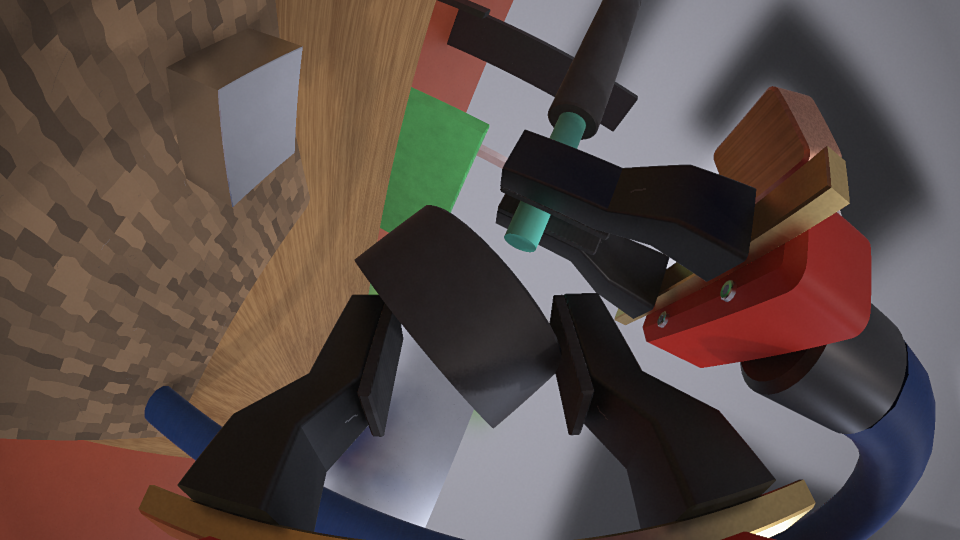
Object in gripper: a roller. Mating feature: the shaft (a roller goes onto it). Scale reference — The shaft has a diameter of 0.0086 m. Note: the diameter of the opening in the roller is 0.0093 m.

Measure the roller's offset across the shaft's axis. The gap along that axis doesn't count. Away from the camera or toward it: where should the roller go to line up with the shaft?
Toward it
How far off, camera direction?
1.3 mm too far from the camera.
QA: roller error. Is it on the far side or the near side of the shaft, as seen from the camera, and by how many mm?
Far side, 1.3 mm
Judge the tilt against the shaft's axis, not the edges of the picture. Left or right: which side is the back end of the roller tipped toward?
Left
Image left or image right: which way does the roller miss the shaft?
Image left
